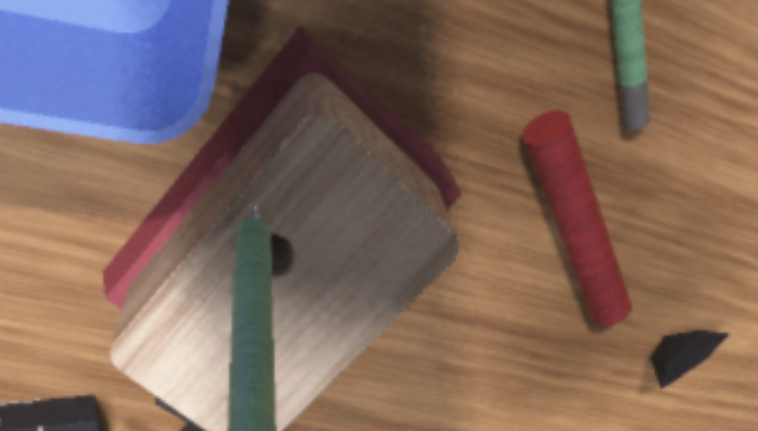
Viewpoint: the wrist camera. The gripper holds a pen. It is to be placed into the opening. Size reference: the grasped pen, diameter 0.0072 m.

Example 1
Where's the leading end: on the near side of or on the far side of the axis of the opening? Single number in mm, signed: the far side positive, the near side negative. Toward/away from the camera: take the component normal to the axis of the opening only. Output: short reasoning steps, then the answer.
Leading end at (253, 205), opening at (271, 256)
Gap along the axis ≈ 1.2 mm
Pushed straight in, it lands at (253, 203)
Its miss has a component of 52.1 px to the near side
Scale that way ≈ 4.47 px/mm
Offset = 52.1 / 4.47 = 11.7 mm
Final answer: -11.7
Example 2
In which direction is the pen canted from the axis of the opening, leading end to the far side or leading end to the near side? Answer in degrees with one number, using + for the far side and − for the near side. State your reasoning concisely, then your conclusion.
Leading end at (253, 205)
50 mm back along its center line: (252, 317)
If it were straight, that would be at (247, 308)
The difference has a component of 9.4 px to the far side
At about 5.33 px/mm, that's 9.4 / 5.33 = 1.8 mm
Its rear end leans asin(1.8 / 50) = 2° that way, so its leading end points to the near side
Final answer: -2
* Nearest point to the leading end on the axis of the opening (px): (271, 258)
